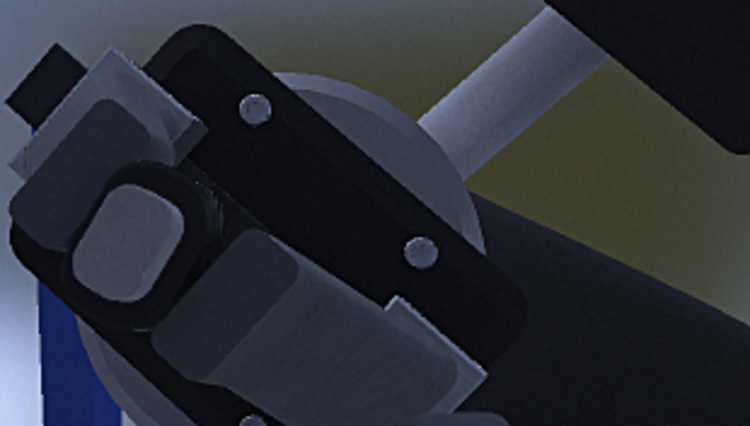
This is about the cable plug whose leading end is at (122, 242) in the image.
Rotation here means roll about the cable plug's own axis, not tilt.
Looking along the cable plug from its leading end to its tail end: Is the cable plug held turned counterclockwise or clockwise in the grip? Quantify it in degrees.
Counterclockwise, 11°
